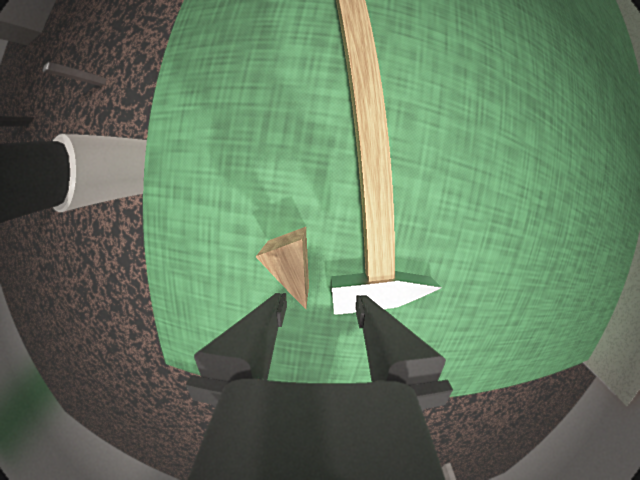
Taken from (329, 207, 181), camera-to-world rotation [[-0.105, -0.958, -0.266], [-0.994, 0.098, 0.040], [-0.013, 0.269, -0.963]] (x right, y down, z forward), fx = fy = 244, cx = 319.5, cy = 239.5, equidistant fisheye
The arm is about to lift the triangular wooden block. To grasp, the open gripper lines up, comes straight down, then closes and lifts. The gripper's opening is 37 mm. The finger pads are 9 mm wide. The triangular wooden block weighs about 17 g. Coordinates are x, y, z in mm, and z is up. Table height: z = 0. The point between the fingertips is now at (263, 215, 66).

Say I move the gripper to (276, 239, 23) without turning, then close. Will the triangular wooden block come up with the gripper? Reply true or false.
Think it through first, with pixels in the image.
Open fingertips: (258, 255) and (311, 256)
Their height above the table: 23 mm
Way in: clear.
The fingers overlap it by 14 mm from their tips.
Width at the pads: 28 mm
Once gripped, the pads press on it about 20° from head-on.
Weight: about 17 g
Center of mass: (291, 260), 6 mm horizontally from the middle of where it's gripped
The pads can hold that.
Answer: true

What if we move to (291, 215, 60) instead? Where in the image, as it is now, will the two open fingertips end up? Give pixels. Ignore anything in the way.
(279, 247) and (349, 249)

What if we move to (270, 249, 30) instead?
(244, 268) and (297, 270)

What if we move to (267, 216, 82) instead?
(278, 308) and (355, 309)

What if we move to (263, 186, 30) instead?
(336, 269) and (389, 269)

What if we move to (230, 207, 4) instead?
(313, 296) and (357, 297)

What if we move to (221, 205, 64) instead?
(313, 353) and (372, 353)

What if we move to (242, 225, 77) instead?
(272, 343) and (339, 346)

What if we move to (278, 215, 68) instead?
(281, 277) and (354, 278)
